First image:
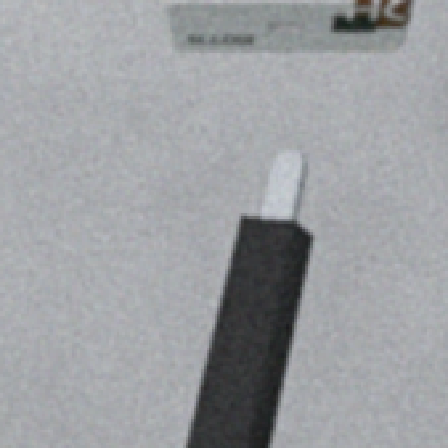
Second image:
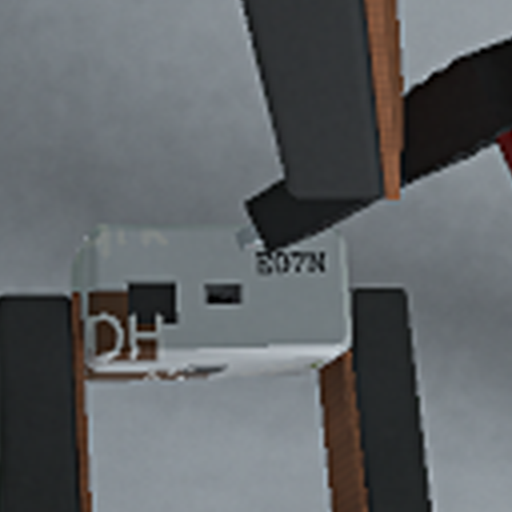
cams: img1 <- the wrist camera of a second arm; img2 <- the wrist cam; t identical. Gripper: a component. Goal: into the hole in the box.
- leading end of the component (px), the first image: (293, 153)
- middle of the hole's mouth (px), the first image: (287, 27)
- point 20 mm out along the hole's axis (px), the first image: (287, 170)
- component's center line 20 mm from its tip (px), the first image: (259, 309)
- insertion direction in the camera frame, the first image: [0.00, -0.88, 0.47]
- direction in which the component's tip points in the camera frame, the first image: [0.21, -0.87, 0.45]
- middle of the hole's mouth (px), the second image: (223, 293)
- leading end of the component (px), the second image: (246, 239)
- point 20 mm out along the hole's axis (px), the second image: (261, 256)
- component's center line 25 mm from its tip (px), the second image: (350, 177)
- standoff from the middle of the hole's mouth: 17 mm
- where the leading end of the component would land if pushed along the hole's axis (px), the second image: (215, 271)
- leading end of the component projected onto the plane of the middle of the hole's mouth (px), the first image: (293, 36)

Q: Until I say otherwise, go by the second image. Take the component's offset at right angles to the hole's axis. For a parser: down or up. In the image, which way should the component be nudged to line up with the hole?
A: down

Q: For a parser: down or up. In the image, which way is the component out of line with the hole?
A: up

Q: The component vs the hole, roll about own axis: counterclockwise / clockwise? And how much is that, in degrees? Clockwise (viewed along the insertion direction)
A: Unclear from this view: somewhere between 5° counterclockwise and 35° counterclockwise. I'd look again from closer, or from another side.

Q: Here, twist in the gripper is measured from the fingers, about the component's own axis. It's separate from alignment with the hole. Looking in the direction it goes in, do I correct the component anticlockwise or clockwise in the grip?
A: clockwise

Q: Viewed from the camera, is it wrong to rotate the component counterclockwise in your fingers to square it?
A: Yes

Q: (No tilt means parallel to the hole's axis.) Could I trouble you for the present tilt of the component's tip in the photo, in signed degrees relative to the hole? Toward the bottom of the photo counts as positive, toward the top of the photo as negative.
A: +2°

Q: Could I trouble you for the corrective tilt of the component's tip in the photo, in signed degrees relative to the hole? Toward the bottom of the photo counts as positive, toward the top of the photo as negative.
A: -2°

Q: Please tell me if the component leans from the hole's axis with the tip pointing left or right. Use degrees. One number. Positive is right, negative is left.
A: -12

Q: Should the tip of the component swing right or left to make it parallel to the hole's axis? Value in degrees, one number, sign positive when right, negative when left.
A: 12

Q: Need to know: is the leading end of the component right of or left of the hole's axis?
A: left

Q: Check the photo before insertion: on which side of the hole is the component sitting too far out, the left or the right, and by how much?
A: The left, 1 mm
